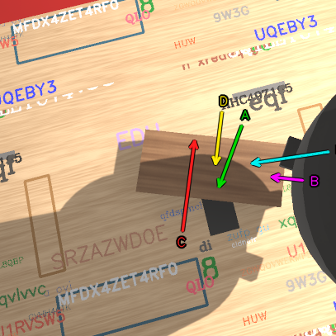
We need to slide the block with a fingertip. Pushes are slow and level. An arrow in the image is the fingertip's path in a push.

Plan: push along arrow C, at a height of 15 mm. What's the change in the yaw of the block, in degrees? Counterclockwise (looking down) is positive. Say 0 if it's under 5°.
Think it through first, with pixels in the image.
The push goes from (182, 230) to (194, 141).
In the image, it goes mostly up.
The center of mass is at (214, 170).
The push's line passes left of the center of mass.
Pushing up, left of the center of mass, turns it clockwise.
Answer: -49
